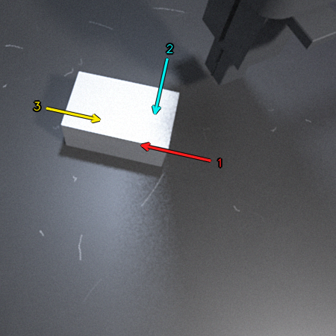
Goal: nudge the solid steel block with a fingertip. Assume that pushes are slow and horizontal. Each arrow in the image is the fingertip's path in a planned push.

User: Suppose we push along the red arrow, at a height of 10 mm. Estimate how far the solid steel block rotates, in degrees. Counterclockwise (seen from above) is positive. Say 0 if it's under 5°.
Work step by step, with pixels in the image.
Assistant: The push goes from [209, 160] to [142, 145].
In the image, it goes mostly left.
The center of mass is at [120, 119].
The push's line passes below the center of mass.
Pushing left, below the center of mass, turns it clockwise.
Answer: -15
